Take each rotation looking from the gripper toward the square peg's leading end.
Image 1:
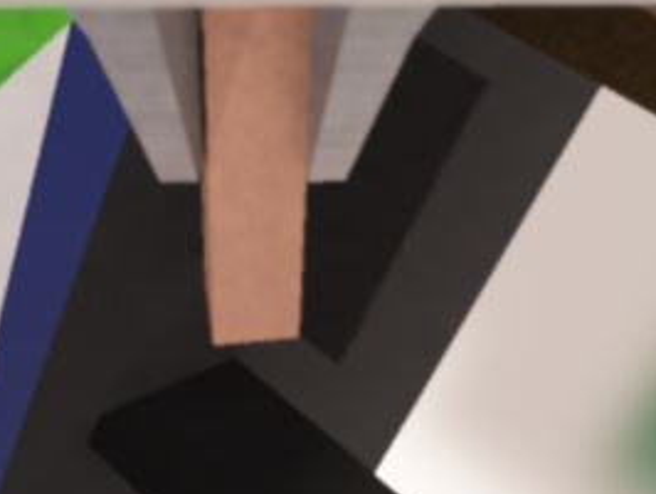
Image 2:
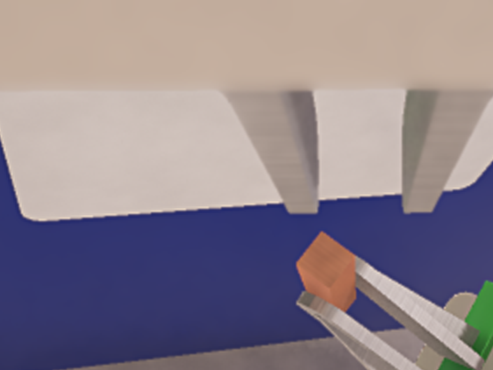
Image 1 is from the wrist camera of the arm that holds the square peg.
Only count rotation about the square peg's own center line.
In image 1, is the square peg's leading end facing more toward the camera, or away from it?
away

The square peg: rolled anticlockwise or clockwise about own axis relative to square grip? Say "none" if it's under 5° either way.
anticlockwise

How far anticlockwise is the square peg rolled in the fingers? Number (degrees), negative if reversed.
7

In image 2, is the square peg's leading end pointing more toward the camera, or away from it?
toward
